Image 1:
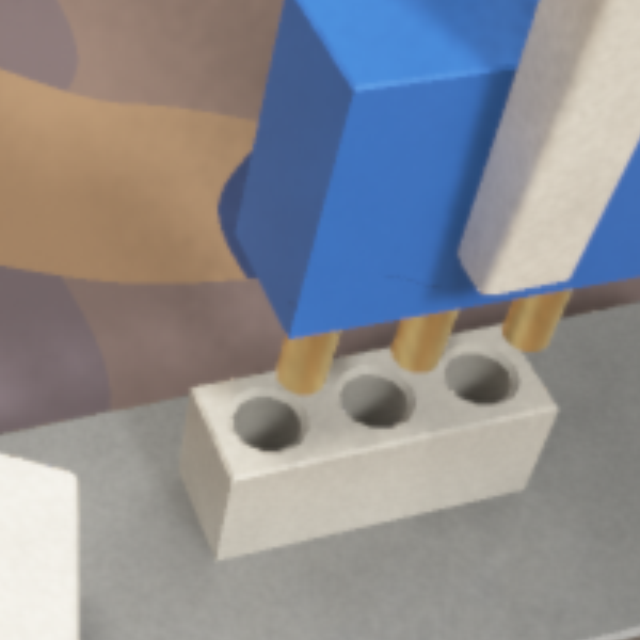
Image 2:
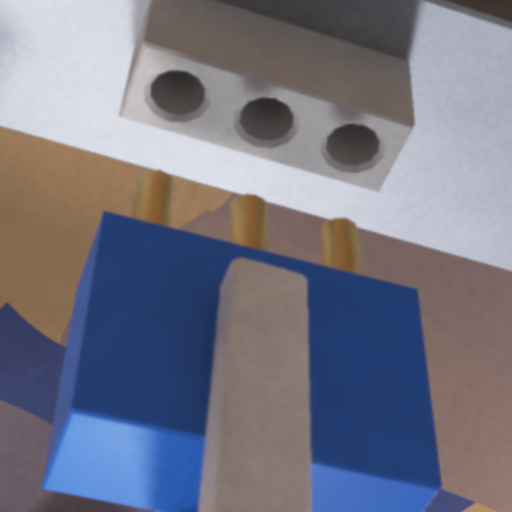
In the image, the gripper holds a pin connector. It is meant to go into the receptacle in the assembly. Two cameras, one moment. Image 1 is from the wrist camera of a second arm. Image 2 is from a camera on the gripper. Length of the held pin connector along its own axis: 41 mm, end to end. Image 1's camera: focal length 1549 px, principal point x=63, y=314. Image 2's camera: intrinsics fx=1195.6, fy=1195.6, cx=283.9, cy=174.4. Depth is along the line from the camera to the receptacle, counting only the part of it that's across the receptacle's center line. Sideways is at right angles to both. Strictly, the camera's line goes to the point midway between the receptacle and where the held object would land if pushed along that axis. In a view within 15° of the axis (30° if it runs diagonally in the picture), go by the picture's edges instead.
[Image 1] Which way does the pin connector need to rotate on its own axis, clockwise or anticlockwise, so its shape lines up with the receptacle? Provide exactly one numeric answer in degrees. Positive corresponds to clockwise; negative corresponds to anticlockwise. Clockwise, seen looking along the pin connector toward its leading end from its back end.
0

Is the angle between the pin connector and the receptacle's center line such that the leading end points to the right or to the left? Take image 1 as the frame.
Left

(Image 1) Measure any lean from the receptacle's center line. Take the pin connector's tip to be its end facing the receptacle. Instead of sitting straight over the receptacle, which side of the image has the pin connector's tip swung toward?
Left

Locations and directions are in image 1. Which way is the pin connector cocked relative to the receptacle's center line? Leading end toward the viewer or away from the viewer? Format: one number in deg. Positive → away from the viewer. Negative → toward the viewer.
-1

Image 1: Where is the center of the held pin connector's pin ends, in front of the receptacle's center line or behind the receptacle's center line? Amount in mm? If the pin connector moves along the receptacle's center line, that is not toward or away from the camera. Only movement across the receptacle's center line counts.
In front, 3.8 mm

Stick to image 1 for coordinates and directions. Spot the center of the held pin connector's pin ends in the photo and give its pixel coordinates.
x=415, y=354

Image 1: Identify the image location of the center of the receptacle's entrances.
x=375, y=396

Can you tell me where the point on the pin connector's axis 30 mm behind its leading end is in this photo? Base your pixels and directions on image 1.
x=501, y=115

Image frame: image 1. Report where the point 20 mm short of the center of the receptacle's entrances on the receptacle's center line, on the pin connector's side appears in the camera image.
x=414, y=263

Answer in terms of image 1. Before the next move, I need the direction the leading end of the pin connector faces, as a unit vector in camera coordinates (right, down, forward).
[-0.07, 0.67, 0.74]

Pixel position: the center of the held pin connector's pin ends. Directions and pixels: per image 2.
x=249, y=207

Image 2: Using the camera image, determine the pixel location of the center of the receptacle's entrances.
x=266, y=122

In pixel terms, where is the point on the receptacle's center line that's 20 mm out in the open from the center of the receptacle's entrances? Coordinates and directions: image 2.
x=259, y=226

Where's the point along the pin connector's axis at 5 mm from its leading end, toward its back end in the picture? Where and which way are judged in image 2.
x=248, y=235

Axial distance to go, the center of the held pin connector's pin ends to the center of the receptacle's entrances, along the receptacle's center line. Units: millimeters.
11.9 mm

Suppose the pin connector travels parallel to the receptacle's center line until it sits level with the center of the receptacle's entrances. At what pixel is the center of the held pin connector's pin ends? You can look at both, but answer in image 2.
x=253, y=147

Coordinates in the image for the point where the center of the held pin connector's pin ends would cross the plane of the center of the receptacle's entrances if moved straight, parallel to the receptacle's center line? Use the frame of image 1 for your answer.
x=391, y=430
